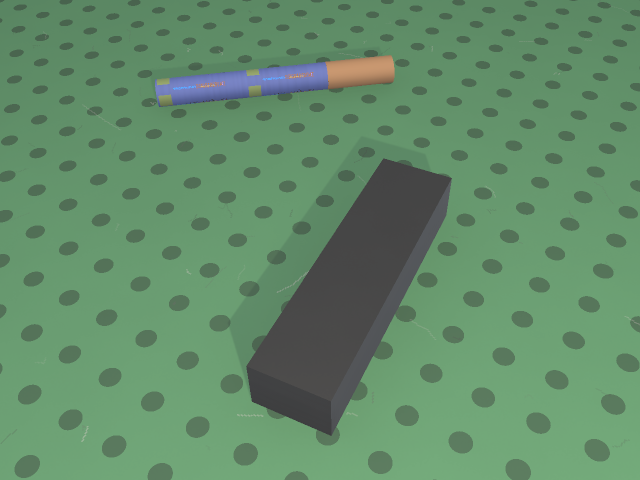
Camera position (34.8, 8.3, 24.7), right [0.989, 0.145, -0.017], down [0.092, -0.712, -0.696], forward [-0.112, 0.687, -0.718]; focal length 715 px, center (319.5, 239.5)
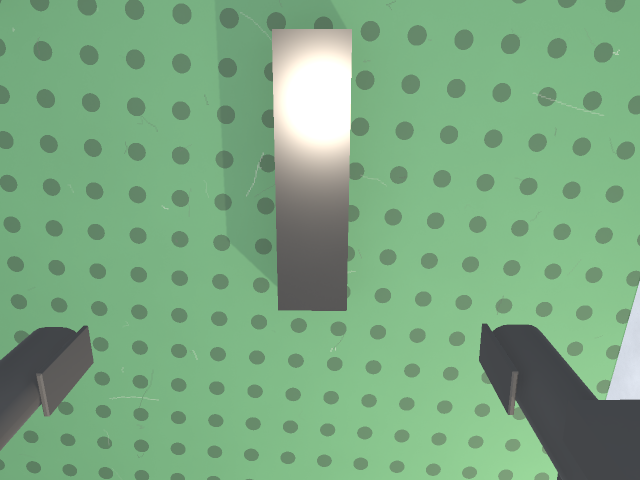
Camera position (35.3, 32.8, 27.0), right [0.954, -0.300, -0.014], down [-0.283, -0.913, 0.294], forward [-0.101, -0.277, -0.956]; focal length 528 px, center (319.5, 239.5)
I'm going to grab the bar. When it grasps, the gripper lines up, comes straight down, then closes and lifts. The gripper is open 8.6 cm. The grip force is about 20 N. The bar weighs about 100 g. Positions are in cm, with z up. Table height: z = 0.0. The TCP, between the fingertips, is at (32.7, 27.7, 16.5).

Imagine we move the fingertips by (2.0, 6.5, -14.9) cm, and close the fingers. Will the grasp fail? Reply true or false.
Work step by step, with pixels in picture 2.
Open fingertips: (211, 50) and (401, 47)
Their height above the table: 1.6 cm
Way in: clear.
The fingers overlap it by 0.9 cm from their tips.
Width at the pads: 3.4 cm
Once gripped, the pads press on it head-on.
Weight: about 100 g
Center of mass: (312, 176), 5.9 cm horizontally from the middle of where it's gripped
The pads can hold that.
Answer: false

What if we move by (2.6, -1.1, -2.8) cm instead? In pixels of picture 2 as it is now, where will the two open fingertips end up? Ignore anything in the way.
(239, 305) and (556, 303)

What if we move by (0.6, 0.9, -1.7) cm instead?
(127, 275) and (477, 272)
